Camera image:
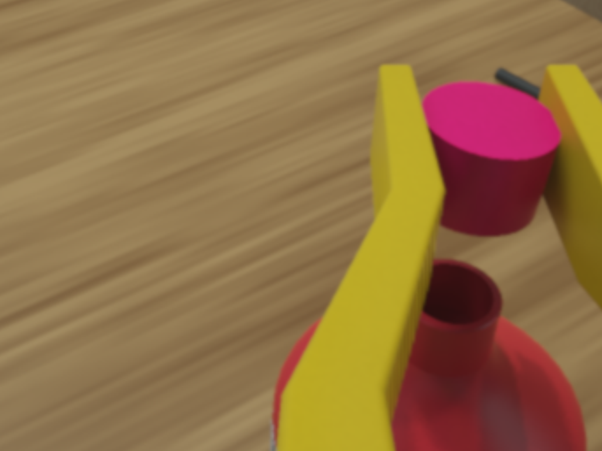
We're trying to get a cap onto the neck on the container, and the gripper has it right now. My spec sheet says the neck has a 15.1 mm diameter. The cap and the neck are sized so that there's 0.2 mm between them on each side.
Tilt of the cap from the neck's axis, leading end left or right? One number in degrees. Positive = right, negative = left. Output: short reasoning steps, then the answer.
Leading end at [469, 195]
10 mm back along its center line: [485, 138]
If it were straight, that would be at [480, 140]
The difference has a component of 3.8 px right
At about 7.52 px/mm, that's 3.8 / 7.52 = 0.5 mm
Its top leans asin(0.5 / 10) = 3° that way, so its leading end points left
So: -3
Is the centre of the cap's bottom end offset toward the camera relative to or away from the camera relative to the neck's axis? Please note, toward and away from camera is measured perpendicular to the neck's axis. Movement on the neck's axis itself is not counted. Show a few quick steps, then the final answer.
Leading end at [469, 195], neck at [451, 293]
Gap along the axis ≈ 16.1 mm
Pushed straight on, it lands at [453, 274]
Its miss has a component of 18.7 px away from the camera
Scale that way ≈ 4.68 px/mm
Offset = 18.7 / 4.68 = 4.0 mm
So: Away
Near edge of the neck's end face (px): [444, 329]
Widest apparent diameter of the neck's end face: 103 px
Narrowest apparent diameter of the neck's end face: 72 px
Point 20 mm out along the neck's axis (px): [472, 193]
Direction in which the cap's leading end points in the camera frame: [-0.07, 0.82, 0.57]
